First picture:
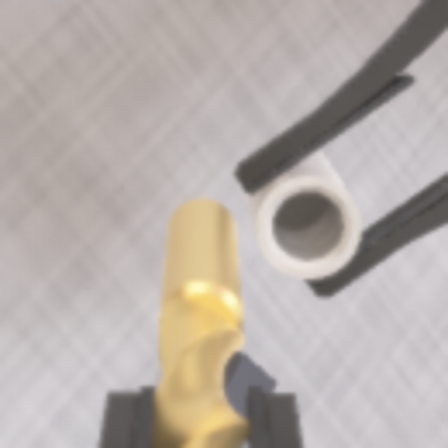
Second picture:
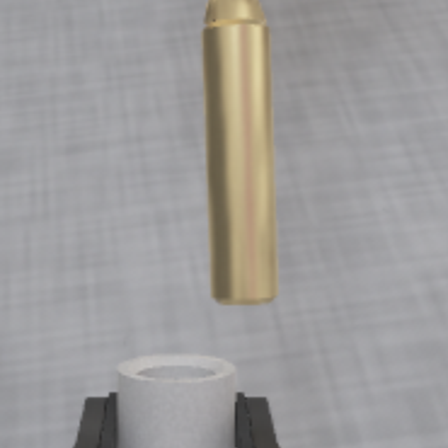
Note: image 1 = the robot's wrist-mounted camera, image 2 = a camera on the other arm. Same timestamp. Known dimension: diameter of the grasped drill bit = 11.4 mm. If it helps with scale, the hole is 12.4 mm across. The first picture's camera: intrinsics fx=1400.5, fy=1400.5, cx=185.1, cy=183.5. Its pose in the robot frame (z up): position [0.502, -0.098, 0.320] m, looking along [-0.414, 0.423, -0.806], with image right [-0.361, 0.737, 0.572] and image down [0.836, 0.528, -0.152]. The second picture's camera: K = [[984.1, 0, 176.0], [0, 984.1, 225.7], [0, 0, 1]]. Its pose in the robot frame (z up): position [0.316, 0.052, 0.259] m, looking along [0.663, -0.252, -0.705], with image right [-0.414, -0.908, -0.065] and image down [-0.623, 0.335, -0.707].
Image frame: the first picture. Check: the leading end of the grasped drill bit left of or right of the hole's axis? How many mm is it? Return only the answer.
Left, 18.4 mm

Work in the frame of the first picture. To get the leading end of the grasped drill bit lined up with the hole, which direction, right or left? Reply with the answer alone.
Right

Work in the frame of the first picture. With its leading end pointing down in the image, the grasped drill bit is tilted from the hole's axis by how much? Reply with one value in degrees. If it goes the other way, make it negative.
-3

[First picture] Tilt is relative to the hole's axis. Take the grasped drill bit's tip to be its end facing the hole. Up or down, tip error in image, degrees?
Up 3°

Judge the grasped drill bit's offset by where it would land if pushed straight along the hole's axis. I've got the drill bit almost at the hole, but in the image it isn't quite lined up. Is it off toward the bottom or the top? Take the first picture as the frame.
top

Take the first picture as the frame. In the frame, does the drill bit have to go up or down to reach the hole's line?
It has to go down in the frame.
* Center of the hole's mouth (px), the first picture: (308, 227)
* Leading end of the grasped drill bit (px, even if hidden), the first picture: (201, 230)
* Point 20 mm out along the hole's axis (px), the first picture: (321, 255)
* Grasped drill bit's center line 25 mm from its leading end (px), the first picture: (201, 276)
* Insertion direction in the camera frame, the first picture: [-0.01, -0.19, 0.98]
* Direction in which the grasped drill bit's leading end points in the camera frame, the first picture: [0.01, -0.24, 0.97]
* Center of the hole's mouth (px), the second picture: (176, 367)
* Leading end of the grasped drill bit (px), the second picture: (244, 302)
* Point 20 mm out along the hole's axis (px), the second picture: (176, 236)
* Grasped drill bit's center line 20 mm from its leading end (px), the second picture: (240, 181)
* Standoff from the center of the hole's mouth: 7.5 mm
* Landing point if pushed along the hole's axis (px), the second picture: (244, 346)
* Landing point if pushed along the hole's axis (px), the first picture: (200, 220)

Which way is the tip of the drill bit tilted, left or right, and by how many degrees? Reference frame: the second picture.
Right, 2 degrees

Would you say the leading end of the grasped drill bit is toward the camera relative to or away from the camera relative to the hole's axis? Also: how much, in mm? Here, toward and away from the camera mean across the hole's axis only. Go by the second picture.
Away, 14.9 mm

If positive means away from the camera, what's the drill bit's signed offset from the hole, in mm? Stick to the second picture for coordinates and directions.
+14.9 mm
